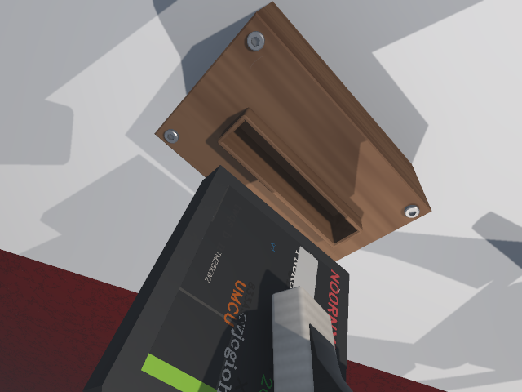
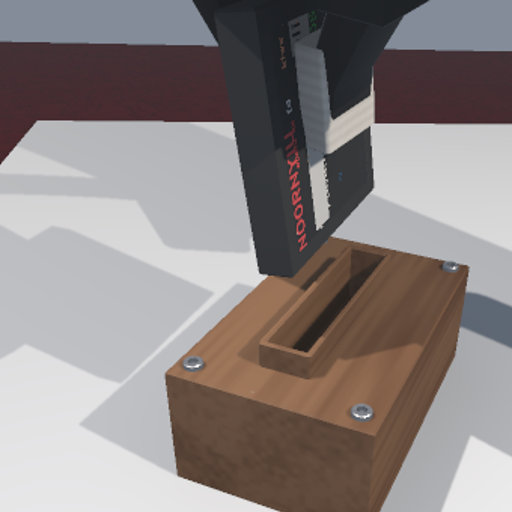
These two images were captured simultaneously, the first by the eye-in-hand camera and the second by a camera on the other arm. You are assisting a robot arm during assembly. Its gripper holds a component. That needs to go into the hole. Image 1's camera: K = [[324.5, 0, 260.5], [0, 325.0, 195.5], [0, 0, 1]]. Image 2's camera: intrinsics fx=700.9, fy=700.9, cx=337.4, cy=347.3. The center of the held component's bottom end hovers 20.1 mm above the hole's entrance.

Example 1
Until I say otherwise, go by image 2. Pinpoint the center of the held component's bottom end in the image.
x=323, y=228
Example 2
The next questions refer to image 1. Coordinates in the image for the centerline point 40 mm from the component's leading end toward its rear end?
x=251, y=348
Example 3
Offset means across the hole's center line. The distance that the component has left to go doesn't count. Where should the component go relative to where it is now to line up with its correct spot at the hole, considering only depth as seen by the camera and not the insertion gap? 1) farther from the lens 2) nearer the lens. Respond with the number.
2
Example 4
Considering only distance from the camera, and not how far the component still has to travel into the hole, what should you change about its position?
Move it closer to the camera
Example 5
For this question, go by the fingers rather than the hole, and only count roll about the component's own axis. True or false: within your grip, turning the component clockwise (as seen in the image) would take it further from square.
False
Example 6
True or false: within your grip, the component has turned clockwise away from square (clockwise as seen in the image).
False
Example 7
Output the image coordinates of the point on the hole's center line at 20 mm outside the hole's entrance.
x=288, y=223
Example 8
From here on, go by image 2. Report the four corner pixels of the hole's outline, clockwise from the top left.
x=351, y=247, x=385, y=254, x=306, y=351, x=266, y=340
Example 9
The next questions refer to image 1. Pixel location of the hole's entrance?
x=293, y=189
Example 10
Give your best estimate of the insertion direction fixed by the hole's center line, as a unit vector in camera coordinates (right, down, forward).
[0.16, -0.57, 0.81]
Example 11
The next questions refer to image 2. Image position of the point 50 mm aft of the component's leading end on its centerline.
x=301, y=37
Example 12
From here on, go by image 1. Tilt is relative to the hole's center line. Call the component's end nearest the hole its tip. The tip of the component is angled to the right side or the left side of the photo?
It is angled to the right side.
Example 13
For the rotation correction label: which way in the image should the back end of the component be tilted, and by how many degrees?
Right, 3°
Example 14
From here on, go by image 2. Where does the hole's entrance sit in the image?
x=332, y=292
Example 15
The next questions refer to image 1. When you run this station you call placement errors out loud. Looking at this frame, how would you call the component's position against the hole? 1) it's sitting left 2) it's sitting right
1
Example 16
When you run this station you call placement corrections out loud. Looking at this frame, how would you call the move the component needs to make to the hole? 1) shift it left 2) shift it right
2
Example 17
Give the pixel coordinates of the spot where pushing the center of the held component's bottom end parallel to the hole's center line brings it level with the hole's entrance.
x=287, y=194
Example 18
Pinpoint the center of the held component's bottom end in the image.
x=281, y=228
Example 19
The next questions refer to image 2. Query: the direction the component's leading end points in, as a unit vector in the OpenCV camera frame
[0.09, 0.83, 0.55]
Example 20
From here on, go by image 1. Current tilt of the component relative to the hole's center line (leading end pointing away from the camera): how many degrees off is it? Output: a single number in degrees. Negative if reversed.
-7
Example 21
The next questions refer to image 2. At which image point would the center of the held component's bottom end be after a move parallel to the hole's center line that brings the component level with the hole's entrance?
x=321, y=290
